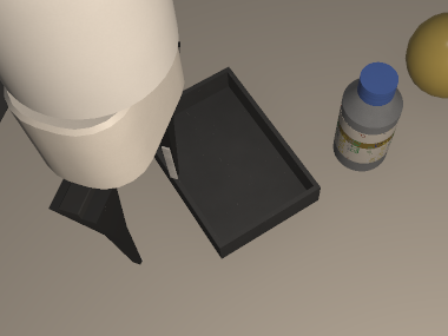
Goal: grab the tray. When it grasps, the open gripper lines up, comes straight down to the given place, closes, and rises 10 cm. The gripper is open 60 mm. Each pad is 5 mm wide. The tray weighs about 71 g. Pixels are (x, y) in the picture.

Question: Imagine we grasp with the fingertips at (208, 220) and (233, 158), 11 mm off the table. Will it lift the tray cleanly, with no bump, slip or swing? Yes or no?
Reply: No
